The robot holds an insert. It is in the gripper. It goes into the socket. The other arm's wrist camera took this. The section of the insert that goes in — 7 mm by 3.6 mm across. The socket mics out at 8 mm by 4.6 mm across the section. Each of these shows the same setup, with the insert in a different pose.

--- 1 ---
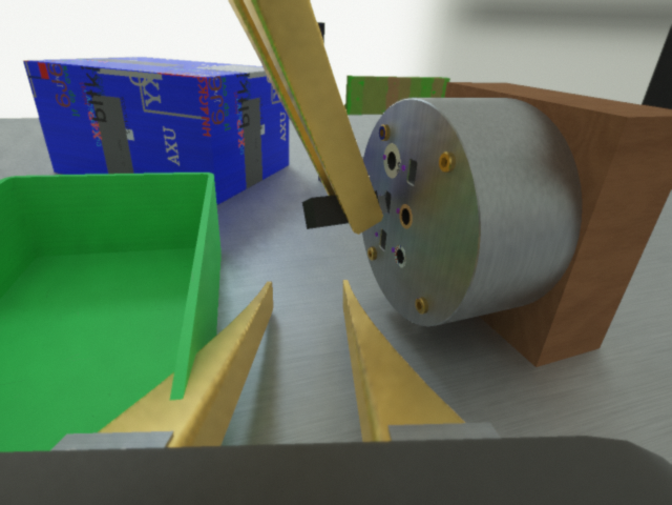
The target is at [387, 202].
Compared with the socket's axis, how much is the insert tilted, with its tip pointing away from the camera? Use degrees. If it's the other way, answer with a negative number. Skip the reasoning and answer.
8
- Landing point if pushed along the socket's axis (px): [385, 204]

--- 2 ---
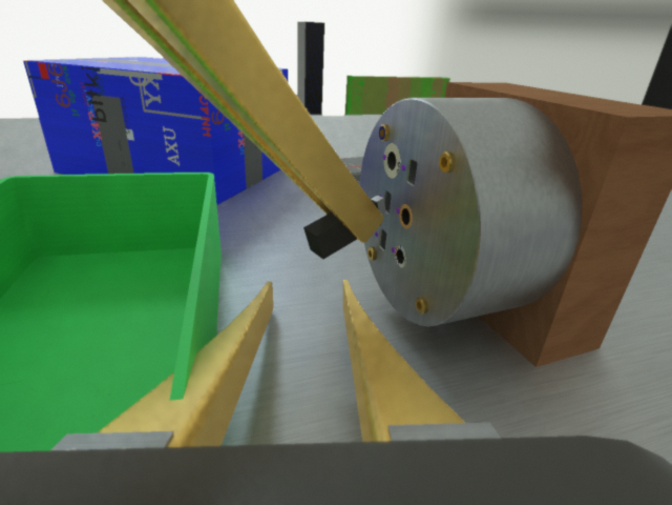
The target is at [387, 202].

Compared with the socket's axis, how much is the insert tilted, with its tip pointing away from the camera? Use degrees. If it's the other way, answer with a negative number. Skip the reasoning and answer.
6

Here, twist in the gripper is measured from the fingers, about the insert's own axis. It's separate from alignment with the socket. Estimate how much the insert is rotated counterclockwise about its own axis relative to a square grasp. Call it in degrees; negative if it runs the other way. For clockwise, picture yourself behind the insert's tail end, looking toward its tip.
0

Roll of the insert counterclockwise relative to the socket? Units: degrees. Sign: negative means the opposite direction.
0
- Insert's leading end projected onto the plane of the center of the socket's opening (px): [388, 203]

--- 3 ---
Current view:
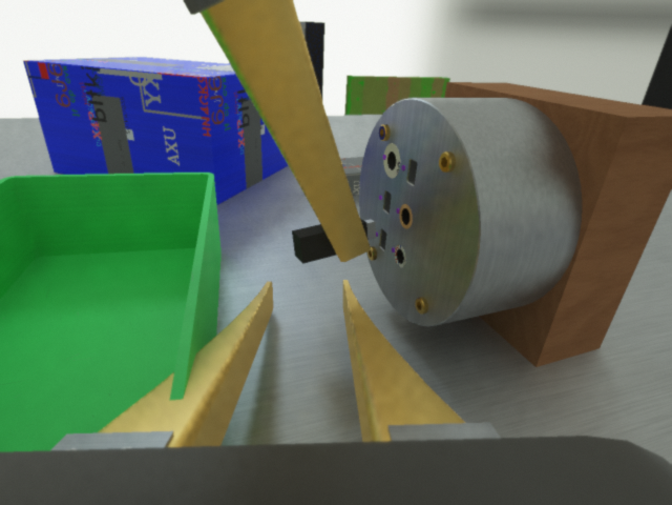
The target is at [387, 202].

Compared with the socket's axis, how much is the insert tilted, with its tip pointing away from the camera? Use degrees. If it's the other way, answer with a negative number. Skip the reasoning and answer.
2
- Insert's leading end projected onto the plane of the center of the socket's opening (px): [384, 227]

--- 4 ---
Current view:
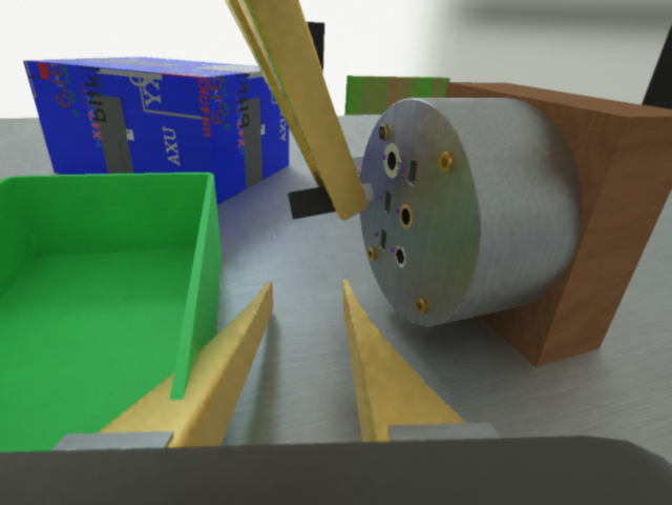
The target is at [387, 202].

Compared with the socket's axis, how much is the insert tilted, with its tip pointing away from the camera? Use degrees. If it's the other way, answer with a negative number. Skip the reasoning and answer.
-6
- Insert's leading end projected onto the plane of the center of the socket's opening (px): [380, 191]

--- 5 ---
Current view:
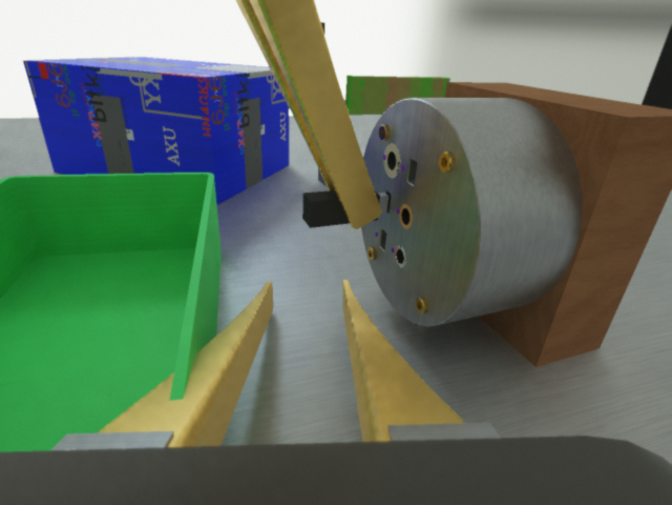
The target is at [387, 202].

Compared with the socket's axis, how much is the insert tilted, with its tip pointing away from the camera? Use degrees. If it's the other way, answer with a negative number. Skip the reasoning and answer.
0
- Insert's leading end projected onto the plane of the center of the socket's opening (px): [387, 202]

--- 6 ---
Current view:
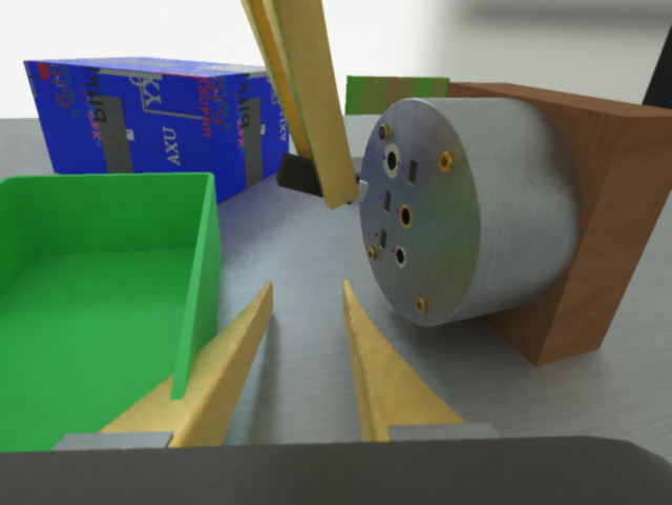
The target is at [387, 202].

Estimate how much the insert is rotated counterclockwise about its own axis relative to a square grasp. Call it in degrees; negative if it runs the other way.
-2

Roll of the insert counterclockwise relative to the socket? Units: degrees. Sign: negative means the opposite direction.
1
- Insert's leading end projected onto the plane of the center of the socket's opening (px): [390, 189]
